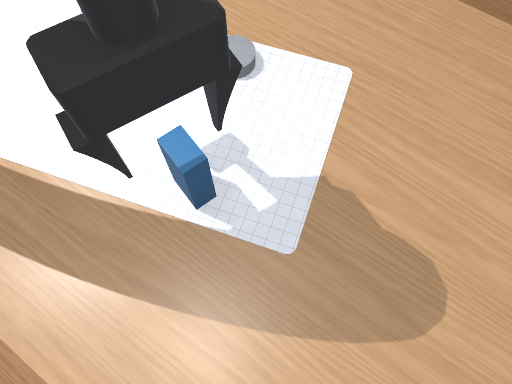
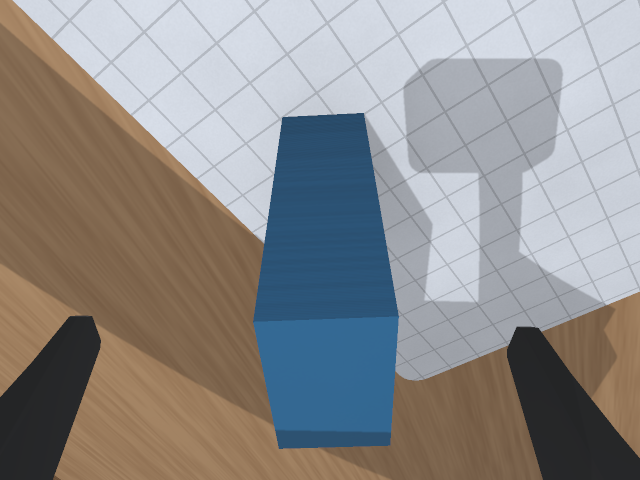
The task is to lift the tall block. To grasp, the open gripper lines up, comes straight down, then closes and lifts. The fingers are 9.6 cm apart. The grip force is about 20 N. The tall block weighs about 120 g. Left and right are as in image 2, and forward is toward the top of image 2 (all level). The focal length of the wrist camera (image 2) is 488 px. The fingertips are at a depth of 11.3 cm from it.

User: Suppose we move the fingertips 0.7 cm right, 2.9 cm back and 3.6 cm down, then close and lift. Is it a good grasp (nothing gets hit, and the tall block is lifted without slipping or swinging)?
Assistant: Yes
